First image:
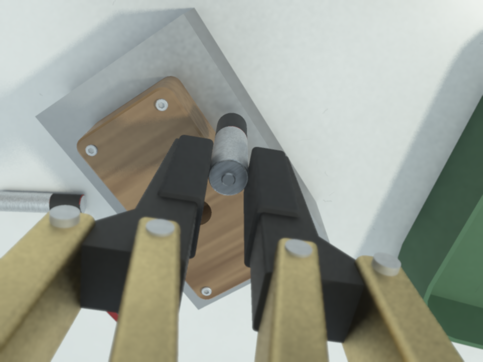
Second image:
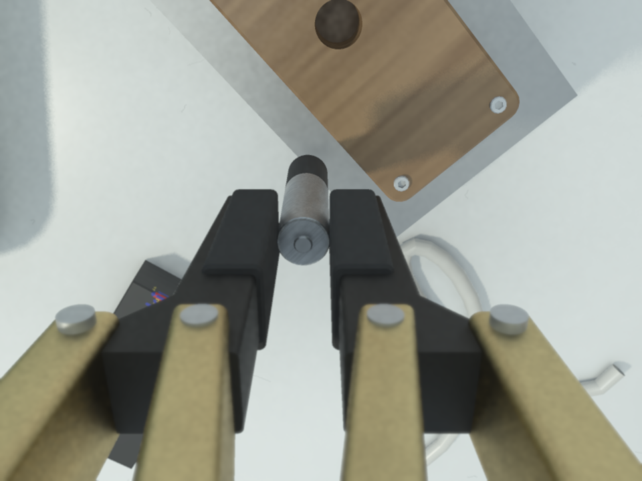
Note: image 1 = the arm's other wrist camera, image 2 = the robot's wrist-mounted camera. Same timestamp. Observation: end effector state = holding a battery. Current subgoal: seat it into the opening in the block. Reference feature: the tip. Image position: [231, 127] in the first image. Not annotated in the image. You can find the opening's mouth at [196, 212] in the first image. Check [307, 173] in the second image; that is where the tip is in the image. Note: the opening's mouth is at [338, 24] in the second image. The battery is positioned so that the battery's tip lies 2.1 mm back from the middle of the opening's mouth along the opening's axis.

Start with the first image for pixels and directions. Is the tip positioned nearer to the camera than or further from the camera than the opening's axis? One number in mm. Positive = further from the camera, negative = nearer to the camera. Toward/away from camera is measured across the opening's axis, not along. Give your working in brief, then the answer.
Tip at [231, 127], opening at [196, 212]
Gap along the axis ≈ 2.1 mm
Pushed straight in, it lands at [232, 125]
Its miss has a component of 91.3 px nearer to the camera
Scale that way ≈ 2.48 px/mm
Offset = 91.3 / 2.48 = 36.8 mm
Final answer: -36.8
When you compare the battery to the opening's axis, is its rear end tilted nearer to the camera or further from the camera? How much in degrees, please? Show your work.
If it were straight, the battery would be seen about 17° from end-on
It's seen about 17° from end-on
Its rear end leans 17 - 17 = 0°
Final answer: 0 degrees
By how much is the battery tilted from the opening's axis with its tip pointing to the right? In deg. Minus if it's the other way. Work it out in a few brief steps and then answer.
Tip at [231, 127]
30 mm back along its center line: [229, 158]
If it were straight, that would be at [229, 158]
The difference has a component of 0.0 px to the right
At about 3.47 px/mm, that's 0.0 / 3.47 = 0.0 mm
Its rear end leans asin(0.0 / 30) = 0° that way
Final answer: 0
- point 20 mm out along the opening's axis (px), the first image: [191, 240]
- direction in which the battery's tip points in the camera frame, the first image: [0.00, -0.41, 0.91]
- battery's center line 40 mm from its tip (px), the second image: [303, 234]
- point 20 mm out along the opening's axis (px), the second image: [341, 31]
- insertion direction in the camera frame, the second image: [0.00, -0.41, 0.91]
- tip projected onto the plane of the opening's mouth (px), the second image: [307, 171]
